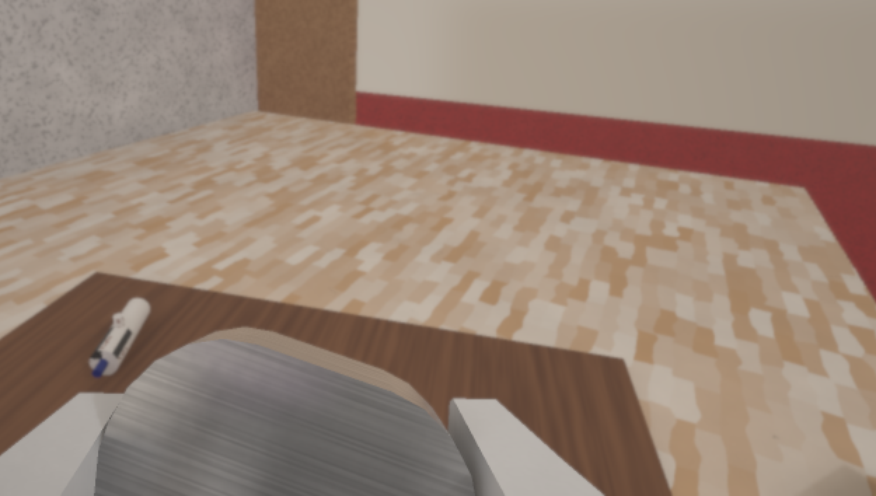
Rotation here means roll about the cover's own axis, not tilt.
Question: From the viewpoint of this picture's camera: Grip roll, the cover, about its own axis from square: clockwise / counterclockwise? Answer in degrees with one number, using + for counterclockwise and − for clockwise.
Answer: -17

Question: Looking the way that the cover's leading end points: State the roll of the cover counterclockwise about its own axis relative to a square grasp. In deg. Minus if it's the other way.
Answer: -17

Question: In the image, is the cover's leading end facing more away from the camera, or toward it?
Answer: Away
